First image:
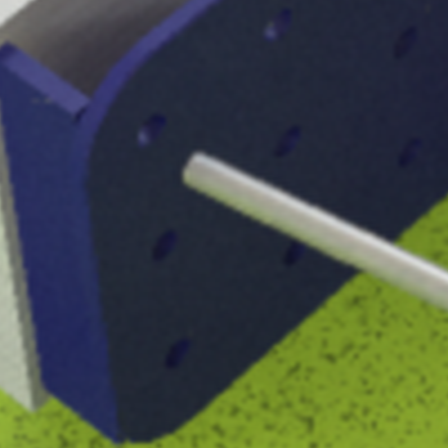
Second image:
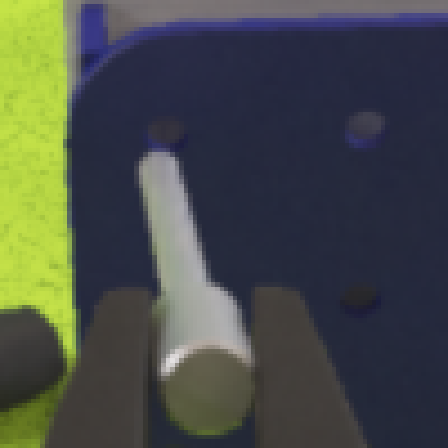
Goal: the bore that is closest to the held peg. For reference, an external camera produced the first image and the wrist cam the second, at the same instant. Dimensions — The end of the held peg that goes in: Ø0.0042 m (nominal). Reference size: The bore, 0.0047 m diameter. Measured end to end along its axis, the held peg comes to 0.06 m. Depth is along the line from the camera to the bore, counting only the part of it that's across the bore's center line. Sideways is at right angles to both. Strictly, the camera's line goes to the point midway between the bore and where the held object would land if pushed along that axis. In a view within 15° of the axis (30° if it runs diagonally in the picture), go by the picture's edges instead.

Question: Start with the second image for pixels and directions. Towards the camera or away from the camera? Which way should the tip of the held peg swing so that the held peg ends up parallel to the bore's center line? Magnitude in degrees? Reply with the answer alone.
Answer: 11 degrees towards

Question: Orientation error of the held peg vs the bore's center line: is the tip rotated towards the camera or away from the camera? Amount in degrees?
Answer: 11 degrees away

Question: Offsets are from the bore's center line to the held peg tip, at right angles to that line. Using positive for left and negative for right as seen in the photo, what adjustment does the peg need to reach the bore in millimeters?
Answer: -1.1 mm

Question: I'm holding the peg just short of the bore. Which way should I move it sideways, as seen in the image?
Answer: Right.

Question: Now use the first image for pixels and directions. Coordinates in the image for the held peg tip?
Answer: (196, 169)

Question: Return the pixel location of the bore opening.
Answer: (151, 129)

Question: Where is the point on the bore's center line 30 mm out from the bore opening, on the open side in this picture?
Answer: (331, 258)

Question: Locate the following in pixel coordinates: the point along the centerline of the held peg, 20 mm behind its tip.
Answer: (319, 229)

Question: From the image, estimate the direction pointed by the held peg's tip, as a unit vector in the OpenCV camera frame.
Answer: [-0.75, -0.30, 0.59]

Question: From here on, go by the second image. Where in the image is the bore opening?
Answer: (166, 136)

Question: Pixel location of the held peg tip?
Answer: (158, 169)

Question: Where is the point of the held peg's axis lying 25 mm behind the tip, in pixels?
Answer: (175, 243)

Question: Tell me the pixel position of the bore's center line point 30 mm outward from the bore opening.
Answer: (173, 271)

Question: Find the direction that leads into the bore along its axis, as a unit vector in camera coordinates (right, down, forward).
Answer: [-0.03, -0.48, 0.87]

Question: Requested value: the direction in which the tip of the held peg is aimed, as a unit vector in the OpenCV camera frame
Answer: [-0.08, -0.31, 0.95]

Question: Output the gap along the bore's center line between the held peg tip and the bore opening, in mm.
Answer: 8.6

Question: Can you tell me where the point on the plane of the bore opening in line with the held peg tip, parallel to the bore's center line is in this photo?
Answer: (157, 134)

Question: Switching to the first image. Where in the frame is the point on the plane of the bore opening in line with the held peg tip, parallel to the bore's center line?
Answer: (145, 133)

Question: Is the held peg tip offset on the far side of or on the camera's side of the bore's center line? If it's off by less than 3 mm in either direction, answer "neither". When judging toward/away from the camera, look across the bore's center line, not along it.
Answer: neither
